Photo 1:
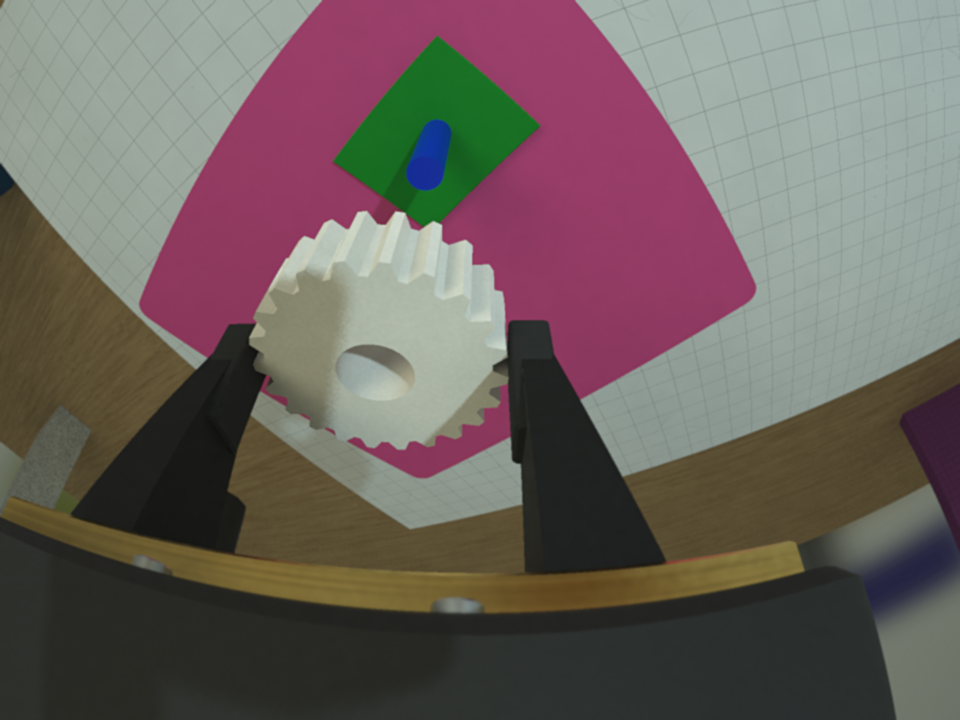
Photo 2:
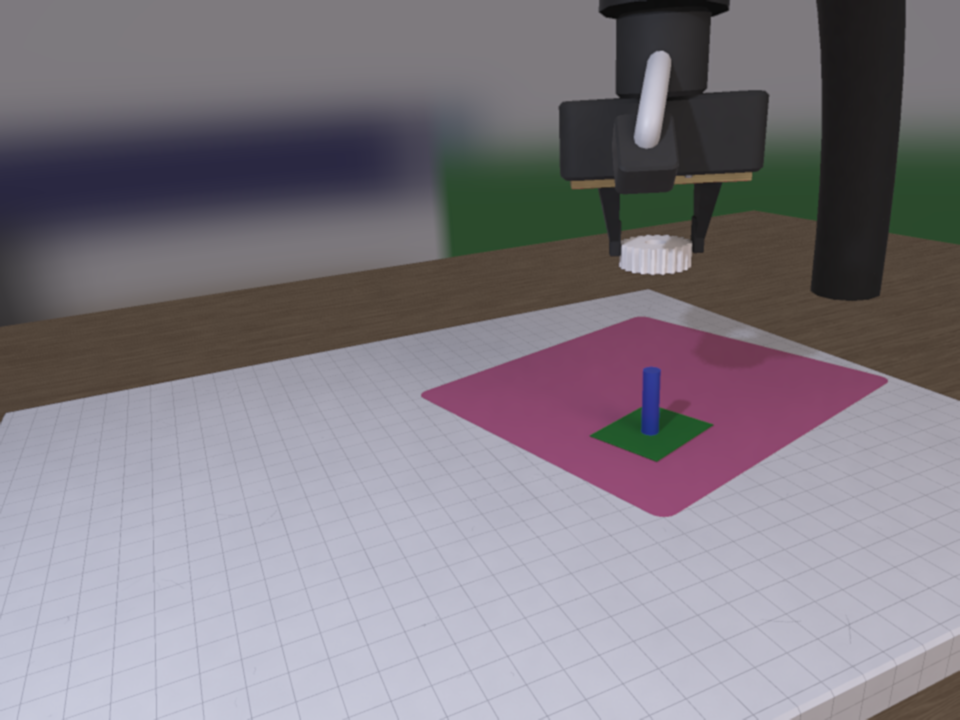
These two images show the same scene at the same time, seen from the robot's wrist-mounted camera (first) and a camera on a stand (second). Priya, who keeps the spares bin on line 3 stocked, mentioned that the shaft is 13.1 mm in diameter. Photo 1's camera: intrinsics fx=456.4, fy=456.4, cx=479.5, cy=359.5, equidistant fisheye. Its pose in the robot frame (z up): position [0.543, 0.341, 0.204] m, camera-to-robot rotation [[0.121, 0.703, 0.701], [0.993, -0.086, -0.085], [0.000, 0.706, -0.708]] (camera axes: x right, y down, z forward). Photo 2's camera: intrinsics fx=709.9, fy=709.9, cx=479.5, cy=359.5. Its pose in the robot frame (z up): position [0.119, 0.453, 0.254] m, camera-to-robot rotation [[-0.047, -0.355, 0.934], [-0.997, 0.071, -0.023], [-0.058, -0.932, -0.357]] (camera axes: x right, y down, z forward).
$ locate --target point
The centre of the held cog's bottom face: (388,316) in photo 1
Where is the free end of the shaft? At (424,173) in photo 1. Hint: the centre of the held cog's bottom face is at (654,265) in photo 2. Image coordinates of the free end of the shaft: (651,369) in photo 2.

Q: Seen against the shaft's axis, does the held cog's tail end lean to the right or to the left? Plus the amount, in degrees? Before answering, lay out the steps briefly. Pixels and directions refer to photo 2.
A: Leading end at (654,265)
10 mm back along its center line: (655,251)
If it were straight, that would be at (655,251)
The difference has a component of 0.0 px to the right
At about 1.48 px/mm, that's 0.0 / 1.48 = 0.0 mm
Its tail end leans asin(0.0 / 10) = 0° that way
Answer: 0°
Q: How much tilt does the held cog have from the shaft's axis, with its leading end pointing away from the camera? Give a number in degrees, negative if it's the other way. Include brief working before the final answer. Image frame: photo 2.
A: If it were straight, the held cog would be seen about 76° from end-on
It's seen about 76° from end-on
Its tail end leans 76 - 76 = 0°
Answer: 0
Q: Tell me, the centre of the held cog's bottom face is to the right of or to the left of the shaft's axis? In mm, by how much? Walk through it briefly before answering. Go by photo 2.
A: Leading end at (654,265), shaft at (651,369)
Gap along the axis ≈ 78.6 mm
Pushed straight on, it lands at (651,369)
Its miss has a component of 0.1 px to the left
Scale that way ≈ 1.39 px/mm
Offset = 0.1 / 1.39 = 0.1 mm
Answer: left, 0.1 mm
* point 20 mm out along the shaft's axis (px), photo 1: (418,196)
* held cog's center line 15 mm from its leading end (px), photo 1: (376,367)
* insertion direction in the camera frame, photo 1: [0.00, -0.71, 0.71]
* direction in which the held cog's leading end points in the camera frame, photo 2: [0.06, 0.93, 0.36]
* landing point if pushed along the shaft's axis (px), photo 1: (425,173)
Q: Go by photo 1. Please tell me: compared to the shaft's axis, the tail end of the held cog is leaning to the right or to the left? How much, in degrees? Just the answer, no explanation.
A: 0°
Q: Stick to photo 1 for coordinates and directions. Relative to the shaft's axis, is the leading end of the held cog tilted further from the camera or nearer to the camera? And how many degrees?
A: 0°
